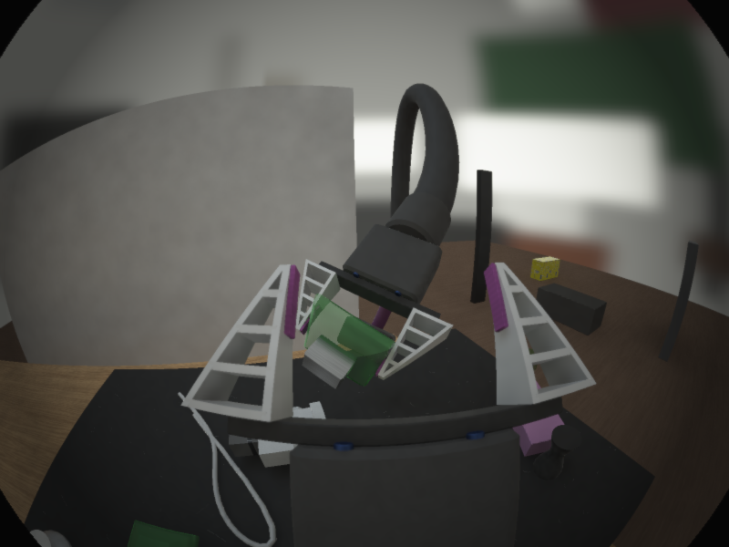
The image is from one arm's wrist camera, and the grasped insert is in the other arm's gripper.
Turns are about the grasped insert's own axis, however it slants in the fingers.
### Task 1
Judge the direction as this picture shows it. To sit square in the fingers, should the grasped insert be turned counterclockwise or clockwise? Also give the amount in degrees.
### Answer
counterclockwise, 11.0 degrees
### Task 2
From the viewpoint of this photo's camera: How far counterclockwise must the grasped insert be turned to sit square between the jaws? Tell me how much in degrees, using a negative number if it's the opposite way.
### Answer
11.0
